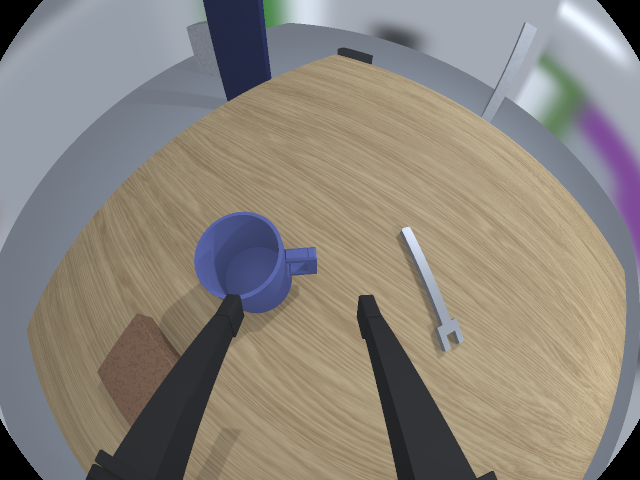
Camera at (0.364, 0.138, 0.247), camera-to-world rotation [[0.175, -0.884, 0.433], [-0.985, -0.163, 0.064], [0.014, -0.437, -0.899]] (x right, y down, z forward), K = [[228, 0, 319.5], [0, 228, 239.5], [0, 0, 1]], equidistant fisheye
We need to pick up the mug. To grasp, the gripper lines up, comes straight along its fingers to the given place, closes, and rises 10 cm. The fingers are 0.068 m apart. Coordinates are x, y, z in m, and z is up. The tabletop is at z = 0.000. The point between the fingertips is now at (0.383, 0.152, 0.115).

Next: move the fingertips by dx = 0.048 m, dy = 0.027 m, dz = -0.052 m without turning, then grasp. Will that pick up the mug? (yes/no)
yes
